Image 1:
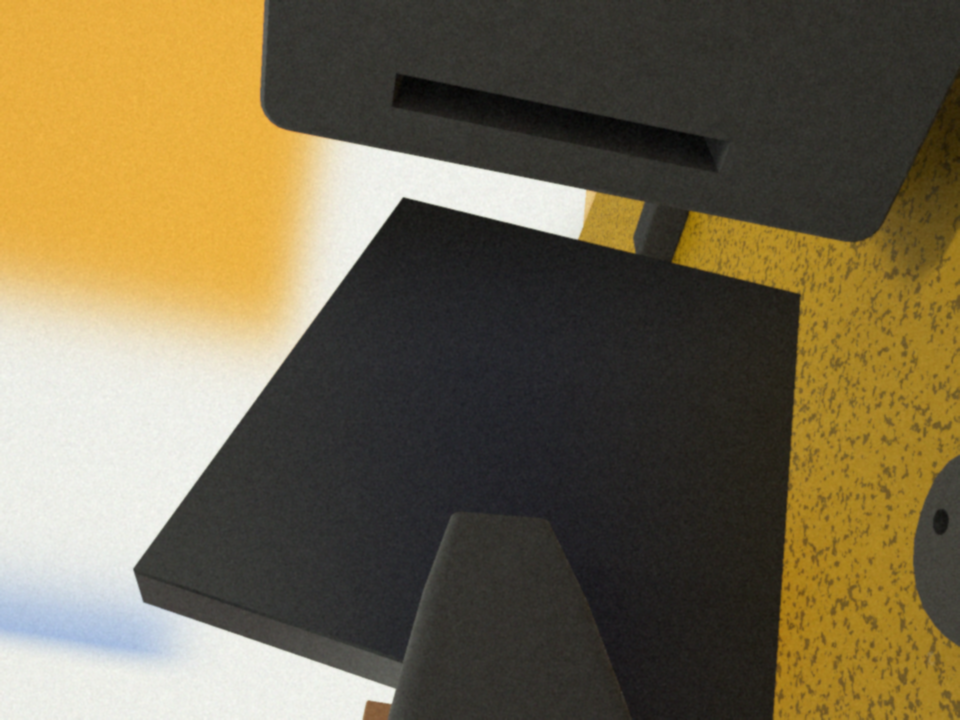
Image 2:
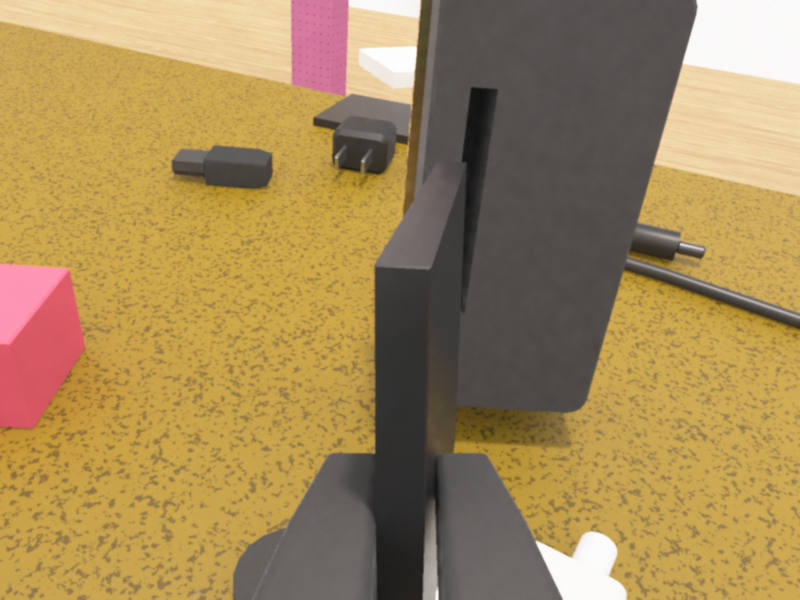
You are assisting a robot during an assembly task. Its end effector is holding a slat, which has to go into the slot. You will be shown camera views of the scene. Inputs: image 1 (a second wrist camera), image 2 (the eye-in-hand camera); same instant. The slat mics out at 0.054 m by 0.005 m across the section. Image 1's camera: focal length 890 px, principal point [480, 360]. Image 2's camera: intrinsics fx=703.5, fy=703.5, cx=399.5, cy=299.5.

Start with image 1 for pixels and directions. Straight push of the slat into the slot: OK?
No. Swing the slat's back end 15 degrees right and 4 degrees closer to the camera, pivoting on its leading end. Twist it 5 degrees clockwise, as seen from its back end. Move the slat 2.6 mm left and 6.9 mm closer to the camera. Then push it straight in.
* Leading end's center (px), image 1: [591, 257]
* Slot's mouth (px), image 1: [561, 124]
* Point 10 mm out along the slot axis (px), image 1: [563, 147]
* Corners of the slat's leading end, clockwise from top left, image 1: [403, 195], [801, 293], [788, 323], [402, 226]
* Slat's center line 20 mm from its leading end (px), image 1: [556, 350]
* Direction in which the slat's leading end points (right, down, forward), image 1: [0.30, -0.63, 0.72]
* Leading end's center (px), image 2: [447, 309]
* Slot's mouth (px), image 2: [467, 211]
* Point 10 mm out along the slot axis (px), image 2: [471, 232]
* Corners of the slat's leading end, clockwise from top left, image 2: [437, 161], [466, 162], [455, 438], [430, 436]
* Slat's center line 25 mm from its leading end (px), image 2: [435, 364]
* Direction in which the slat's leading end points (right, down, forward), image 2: [0.14, -0.32, 0.94]
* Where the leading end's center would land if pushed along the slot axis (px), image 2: [439, 228]
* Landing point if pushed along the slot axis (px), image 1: [581, 163]
